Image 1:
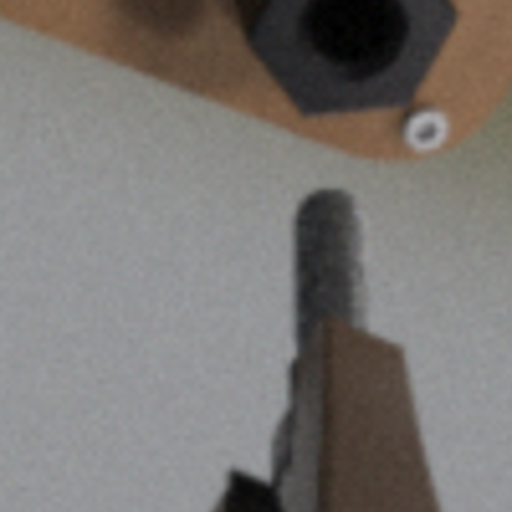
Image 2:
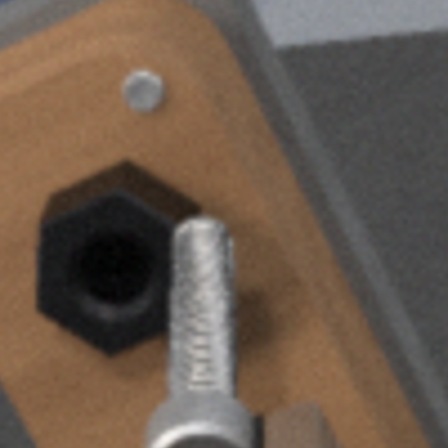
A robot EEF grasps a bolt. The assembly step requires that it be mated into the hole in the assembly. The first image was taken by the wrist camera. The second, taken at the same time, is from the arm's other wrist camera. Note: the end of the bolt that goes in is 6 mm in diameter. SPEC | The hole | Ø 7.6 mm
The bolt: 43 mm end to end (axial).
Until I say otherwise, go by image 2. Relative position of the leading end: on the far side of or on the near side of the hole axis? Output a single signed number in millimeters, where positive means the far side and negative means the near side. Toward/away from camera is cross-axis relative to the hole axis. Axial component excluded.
-9
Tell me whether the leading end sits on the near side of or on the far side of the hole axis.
Near side
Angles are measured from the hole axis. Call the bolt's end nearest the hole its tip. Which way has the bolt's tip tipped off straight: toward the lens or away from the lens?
Toward the lens, by 5°.
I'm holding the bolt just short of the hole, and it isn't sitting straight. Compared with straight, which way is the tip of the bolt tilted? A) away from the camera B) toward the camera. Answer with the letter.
B
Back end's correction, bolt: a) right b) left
b
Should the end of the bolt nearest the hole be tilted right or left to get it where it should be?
right
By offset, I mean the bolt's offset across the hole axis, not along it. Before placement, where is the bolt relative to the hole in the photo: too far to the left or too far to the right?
It's too far to the right.
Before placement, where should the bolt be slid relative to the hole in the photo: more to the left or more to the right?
It should be slid more to the left.
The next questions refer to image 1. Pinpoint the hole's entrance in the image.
x=352, y=30
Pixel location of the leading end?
x=329, y=217
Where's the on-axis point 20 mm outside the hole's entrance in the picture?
x=384, y=136
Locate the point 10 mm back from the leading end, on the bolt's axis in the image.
x=331, y=272
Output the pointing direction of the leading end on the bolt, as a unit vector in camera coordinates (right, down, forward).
[0.03, -0.49, 0.87]
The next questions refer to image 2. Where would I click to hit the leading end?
x=203, y=244
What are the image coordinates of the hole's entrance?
x=114, y=275
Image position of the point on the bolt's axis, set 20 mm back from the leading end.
x=202, y=340
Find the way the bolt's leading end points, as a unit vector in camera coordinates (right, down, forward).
[0.03, -0.49, 0.87]
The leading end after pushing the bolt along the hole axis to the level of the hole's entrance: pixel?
x=209, y=207
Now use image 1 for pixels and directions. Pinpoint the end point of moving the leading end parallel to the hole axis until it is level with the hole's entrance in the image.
x=313, y=155
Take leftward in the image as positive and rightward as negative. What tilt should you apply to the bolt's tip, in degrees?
5°
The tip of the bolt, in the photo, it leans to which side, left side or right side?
right
